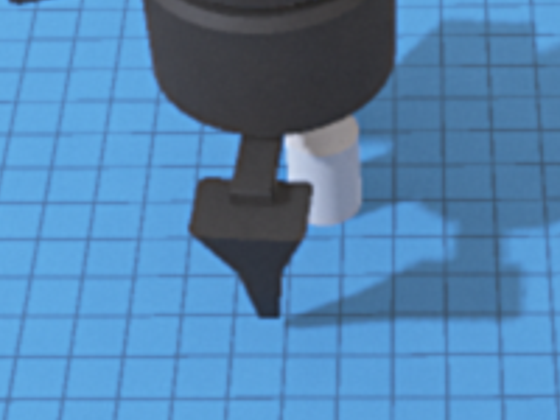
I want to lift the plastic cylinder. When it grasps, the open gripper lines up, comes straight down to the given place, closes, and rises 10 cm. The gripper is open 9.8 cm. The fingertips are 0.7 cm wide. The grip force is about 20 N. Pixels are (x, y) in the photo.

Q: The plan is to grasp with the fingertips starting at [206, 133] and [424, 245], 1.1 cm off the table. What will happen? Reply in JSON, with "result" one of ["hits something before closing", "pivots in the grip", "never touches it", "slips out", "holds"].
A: {"result": "holds"}
